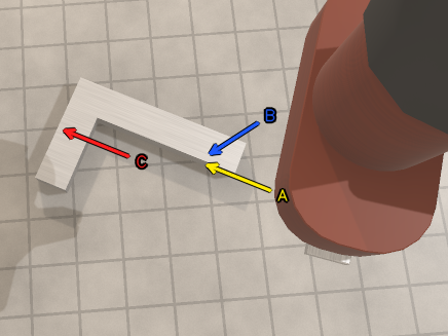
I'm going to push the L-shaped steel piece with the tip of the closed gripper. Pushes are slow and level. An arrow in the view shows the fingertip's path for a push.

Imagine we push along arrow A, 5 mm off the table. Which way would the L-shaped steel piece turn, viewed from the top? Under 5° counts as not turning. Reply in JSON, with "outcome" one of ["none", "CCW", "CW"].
{"outcome": "none"}
